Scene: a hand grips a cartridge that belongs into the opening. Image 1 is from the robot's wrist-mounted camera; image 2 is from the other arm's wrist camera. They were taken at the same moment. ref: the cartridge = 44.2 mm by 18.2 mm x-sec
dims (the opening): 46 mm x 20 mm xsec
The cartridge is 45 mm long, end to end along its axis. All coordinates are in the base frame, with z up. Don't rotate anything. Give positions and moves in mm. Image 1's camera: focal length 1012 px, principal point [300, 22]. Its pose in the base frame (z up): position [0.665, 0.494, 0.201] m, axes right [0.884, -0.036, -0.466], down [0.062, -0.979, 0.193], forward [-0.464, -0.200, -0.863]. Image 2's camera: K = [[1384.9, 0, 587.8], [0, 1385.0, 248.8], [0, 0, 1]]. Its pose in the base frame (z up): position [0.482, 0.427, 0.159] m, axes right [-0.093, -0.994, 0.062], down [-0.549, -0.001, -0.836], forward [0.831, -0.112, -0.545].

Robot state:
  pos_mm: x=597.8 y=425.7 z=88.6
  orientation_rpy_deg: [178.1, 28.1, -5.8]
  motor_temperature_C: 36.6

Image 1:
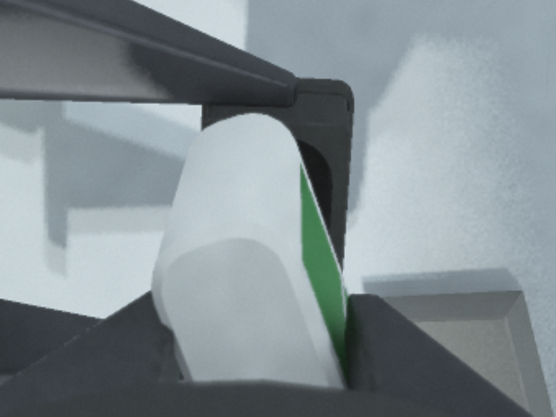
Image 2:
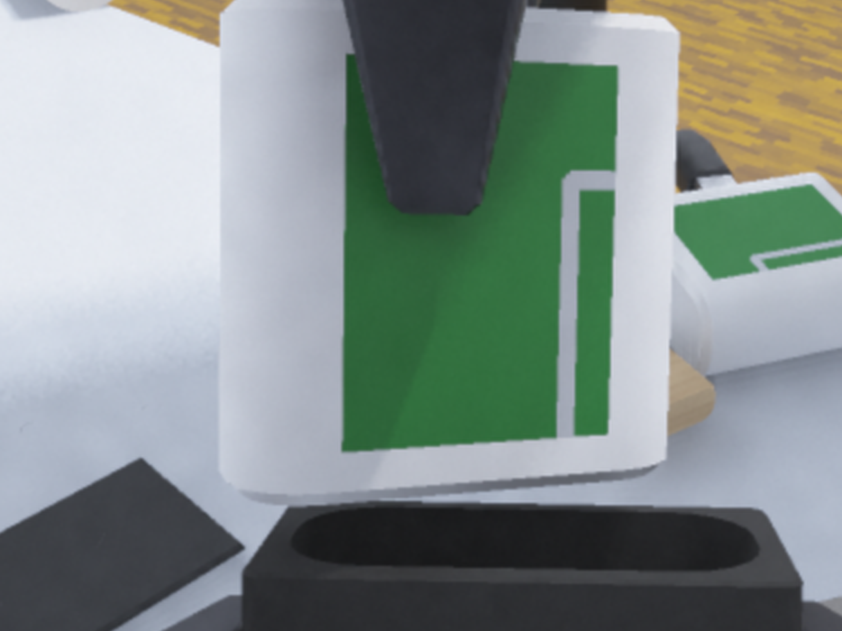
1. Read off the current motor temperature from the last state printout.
36.6 C
